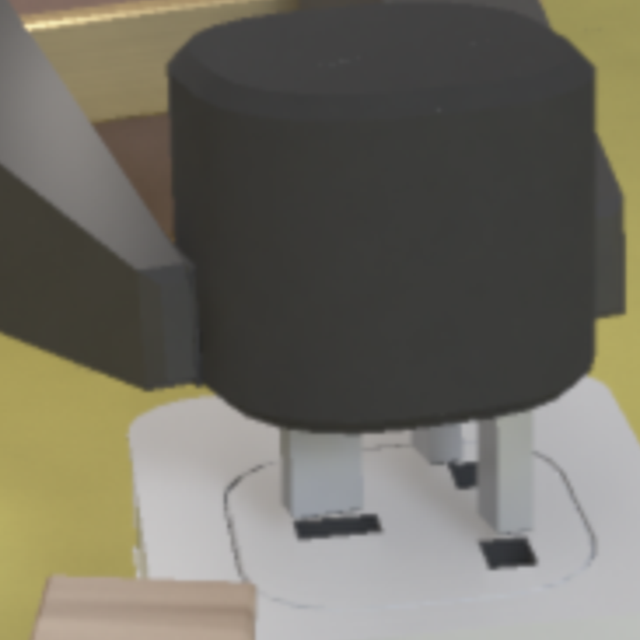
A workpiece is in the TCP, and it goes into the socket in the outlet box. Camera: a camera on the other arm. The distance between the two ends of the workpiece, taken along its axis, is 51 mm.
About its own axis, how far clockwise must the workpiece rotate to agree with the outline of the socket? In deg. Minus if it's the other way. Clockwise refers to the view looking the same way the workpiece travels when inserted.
+11.2

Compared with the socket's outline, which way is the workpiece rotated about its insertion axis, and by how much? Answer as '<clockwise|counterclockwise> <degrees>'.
counterclockwise 11.2

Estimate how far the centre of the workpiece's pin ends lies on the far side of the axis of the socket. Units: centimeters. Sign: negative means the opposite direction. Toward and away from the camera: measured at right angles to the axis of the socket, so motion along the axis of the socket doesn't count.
+0.03

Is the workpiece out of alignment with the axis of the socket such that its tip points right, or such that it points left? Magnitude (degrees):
Left, 1.5°

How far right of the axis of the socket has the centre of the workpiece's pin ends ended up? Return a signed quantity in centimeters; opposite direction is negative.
-0.18

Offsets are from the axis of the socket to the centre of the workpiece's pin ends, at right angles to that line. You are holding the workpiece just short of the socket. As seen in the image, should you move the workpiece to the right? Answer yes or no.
Yes

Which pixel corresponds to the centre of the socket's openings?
(405, 520)

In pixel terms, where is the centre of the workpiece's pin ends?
(388, 501)

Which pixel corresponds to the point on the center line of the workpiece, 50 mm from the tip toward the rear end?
(379, 54)

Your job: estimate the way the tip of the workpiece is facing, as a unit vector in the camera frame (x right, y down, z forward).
[0.03, 0.94, 0.33]

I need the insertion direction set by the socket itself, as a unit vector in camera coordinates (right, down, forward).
[0.06, 0.93, 0.35]

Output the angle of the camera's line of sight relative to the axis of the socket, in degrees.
66.4°

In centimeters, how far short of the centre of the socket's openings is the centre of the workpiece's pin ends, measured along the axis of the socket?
0.23 cm

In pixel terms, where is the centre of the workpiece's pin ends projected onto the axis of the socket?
(404, 501)

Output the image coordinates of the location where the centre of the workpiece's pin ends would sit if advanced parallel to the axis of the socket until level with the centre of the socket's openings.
(389, 520)
